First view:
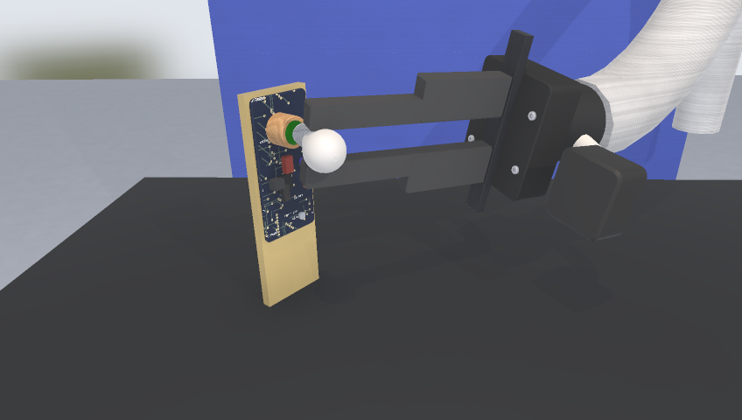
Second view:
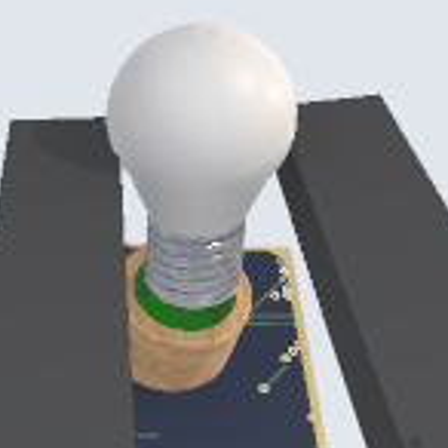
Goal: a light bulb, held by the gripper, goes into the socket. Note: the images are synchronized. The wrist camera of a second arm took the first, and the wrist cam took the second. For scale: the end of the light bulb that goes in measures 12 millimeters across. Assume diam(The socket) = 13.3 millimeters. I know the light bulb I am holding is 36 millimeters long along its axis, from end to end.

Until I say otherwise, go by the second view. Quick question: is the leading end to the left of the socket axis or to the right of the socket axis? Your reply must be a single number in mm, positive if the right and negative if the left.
0.6

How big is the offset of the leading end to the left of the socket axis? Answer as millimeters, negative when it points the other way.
-0.6

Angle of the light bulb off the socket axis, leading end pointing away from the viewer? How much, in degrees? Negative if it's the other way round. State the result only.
-14

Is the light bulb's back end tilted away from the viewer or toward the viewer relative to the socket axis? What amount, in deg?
Away, 14°

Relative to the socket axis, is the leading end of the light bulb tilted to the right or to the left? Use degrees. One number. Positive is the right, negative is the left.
13

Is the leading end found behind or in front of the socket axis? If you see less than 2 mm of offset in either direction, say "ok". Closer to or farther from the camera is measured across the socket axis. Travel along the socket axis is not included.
ok

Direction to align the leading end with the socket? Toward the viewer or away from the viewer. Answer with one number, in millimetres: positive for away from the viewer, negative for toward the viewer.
1.4

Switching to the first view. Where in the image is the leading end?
[302, 133]

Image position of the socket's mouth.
[294, 132]

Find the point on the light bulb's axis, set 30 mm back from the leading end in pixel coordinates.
[328, 154]

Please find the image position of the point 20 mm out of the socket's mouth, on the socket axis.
[321, 139]

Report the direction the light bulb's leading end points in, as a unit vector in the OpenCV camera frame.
[-0.53, -0.46, 0.71]

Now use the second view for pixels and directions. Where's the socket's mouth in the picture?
[185, 289]

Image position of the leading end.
[193, 281]

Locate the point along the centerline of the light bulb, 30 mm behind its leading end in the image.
[203, 82]

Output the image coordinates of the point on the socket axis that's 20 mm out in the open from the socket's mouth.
[217, 199]

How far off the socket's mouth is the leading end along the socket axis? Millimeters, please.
4.2 mm

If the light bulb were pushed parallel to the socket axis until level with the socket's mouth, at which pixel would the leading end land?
[186, 298]

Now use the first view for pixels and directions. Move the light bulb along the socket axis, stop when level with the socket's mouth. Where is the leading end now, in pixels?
[296, 131]

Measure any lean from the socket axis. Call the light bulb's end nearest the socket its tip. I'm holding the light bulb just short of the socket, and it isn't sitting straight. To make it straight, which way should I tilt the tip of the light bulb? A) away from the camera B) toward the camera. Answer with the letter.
B

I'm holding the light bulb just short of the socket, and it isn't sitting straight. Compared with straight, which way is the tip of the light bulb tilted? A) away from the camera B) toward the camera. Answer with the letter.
A
